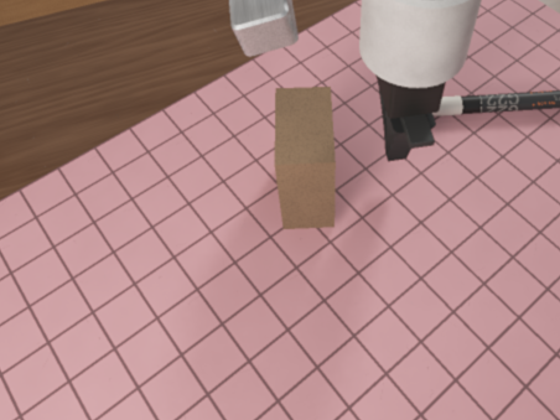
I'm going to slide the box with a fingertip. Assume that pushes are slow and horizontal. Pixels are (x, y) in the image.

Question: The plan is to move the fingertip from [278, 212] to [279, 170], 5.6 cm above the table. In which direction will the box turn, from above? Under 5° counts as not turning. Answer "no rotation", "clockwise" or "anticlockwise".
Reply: clockwise

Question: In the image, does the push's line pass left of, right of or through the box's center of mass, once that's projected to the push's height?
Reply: Left of it

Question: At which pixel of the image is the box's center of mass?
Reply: [306, 160]

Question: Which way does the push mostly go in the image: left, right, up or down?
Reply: up
